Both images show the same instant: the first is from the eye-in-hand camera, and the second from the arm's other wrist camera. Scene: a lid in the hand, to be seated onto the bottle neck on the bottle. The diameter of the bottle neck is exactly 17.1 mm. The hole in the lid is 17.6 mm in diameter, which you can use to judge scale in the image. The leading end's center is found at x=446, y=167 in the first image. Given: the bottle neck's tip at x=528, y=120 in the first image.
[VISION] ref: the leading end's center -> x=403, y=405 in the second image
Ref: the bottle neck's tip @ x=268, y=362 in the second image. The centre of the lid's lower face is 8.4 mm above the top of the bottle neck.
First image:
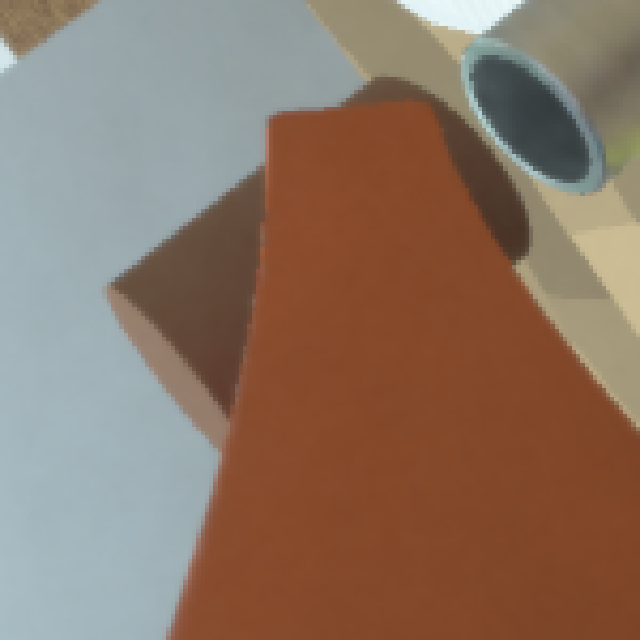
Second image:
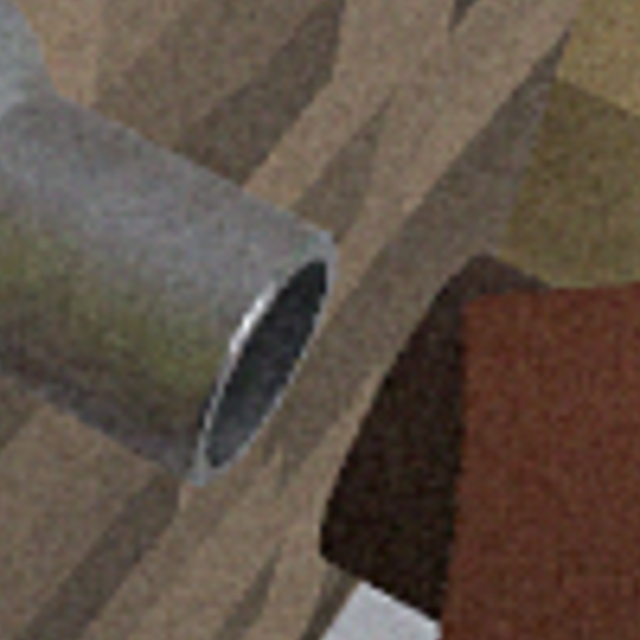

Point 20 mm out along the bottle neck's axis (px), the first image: x=360, y=256
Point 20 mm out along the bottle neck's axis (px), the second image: x=567, y=524
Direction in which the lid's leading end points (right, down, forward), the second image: [-0.85, -0.46, 0.25]
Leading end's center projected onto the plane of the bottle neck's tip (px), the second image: x=280, y=339
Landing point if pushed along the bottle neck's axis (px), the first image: x=514, y=112
